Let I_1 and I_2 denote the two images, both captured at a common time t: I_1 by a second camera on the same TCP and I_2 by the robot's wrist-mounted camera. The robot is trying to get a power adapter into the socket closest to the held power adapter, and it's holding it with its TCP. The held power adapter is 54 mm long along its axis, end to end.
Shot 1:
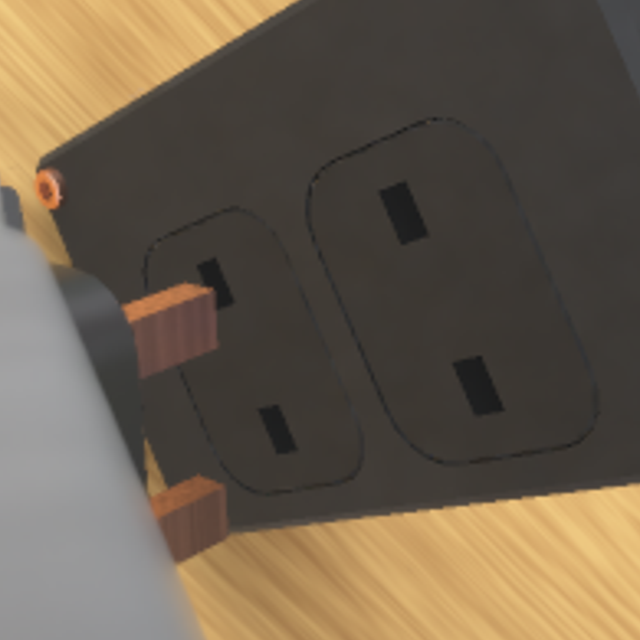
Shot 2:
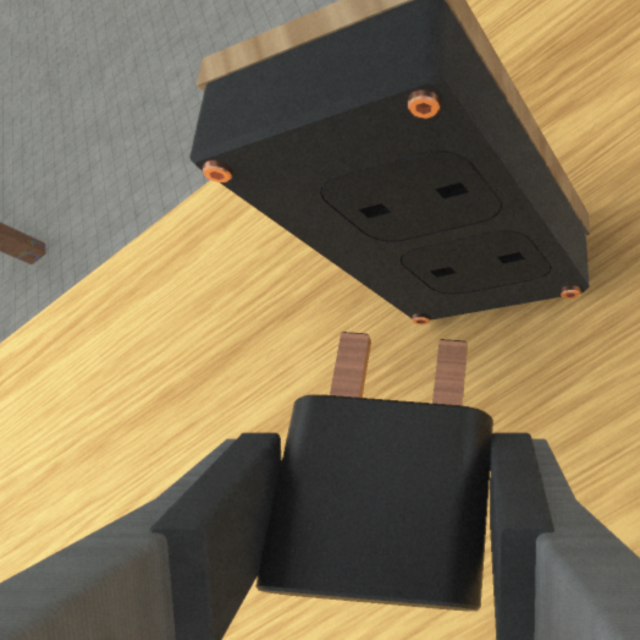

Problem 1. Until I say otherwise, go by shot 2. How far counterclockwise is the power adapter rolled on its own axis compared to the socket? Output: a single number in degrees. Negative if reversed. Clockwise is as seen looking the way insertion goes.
-25
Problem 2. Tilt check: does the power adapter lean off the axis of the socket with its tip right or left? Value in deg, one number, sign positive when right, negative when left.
+4
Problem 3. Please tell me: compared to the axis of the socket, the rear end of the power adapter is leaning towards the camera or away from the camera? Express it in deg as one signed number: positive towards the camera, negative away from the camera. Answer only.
+2
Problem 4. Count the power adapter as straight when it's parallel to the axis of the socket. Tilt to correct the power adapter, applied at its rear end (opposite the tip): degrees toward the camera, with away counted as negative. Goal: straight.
-2°
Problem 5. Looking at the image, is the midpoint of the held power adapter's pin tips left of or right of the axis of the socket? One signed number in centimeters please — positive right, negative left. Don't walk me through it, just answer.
0.0
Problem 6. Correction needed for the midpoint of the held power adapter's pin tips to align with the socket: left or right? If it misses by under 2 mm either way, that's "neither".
neither
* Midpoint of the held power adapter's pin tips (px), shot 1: [211, 411]
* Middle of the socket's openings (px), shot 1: [440, 299]
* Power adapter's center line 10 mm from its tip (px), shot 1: [141, 441]
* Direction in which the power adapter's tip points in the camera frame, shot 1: [0.80, -0.27, 0.53]
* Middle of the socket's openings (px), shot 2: [412, 201]
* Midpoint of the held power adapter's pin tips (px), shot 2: [405, 338]
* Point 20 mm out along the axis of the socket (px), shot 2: [408, 273]
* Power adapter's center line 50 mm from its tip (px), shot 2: [372, 577]
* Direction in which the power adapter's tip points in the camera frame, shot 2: [0.08, -0.89, 0.44]
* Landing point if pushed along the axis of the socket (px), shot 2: [412, 201]
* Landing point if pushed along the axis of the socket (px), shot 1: [440, 300]
